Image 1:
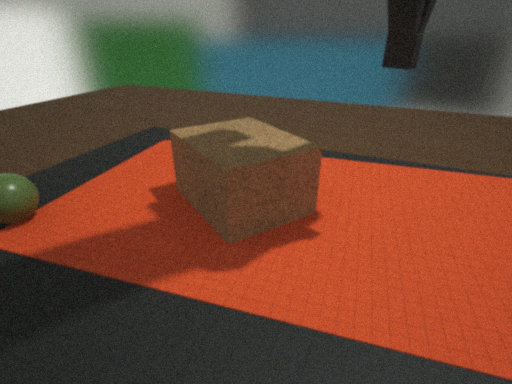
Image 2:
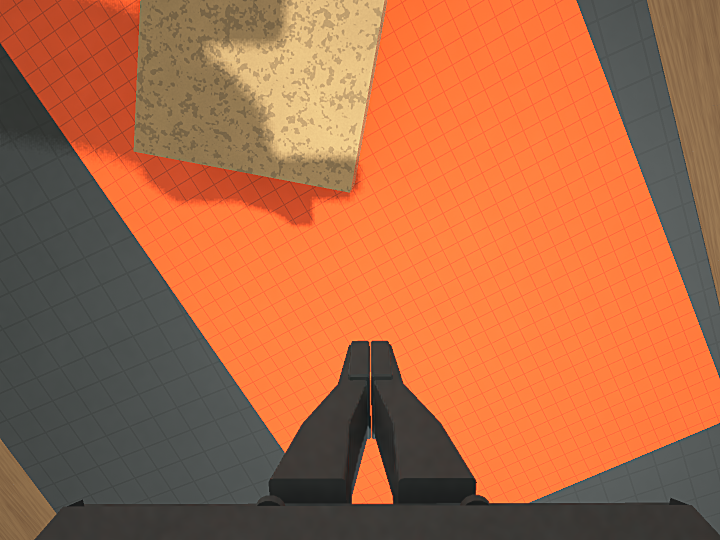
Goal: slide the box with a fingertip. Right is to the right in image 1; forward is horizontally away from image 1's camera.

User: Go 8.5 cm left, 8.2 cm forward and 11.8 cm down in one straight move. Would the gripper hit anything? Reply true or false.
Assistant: true
